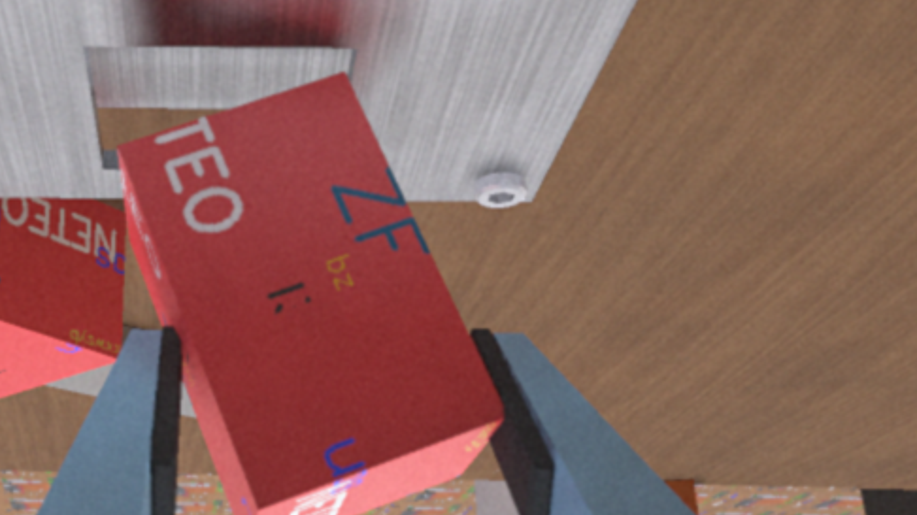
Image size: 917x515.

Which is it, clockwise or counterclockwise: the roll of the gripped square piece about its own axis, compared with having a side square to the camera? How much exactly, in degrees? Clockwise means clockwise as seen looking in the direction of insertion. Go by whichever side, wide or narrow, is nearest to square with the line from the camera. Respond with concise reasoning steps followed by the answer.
Across its tip, its midline runs from [123, 196] to [333, 126]
Square to the camera, that would run from [126, 204] to [333, 117]
So it's rolled about 11° clockwise
=> Clockwise, 11°
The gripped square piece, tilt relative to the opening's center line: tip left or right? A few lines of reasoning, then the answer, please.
Tip at [229, 161]
30 mm back along its center line: [332, 405]
If it were straight, that would be at [229, 421]
The difference has a component of 104.1 px right
At about 9.71 px/mm, that's 104.1 / 9.71 = 10.7 mm
Its rear end leans asin(10.7 / 30) = 21° that way, so its tip points left
=> Left
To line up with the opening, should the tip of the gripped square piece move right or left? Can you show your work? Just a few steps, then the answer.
Tip at [229, 161], opening at [219, 114]
Gap along the axis ≈ 6.3 mm
Pushed straight in, it lands at [230, 112]
Its miss has a component of 11.0 px right
Scale that way ≈ 8.77 px/mm
Offset = 11.0 / 8.77 = 1.3 mm
=> Left
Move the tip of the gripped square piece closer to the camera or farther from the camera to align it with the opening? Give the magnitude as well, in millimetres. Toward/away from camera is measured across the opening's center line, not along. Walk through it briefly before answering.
Tip at [229, 161], opening at [219, 114]
Gap along the axis ≈ 6.3 mm
Pushed straight in, it lands at [230, 112]
Its miss has a component of 2.6 px closer to the camera
Scale that way ≈ 4.29 px/mm
Offset = 2.6 / 4.29 = 0.6 mm
=> Farther, 0.6 mm
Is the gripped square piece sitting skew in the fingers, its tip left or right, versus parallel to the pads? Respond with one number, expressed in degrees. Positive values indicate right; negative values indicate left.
-21
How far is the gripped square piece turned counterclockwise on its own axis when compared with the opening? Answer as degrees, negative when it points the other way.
0
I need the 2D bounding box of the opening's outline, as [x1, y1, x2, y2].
[83, 46, 357, 172]
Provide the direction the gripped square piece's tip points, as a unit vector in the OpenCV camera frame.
[-0.35, -0.86, 0.36]
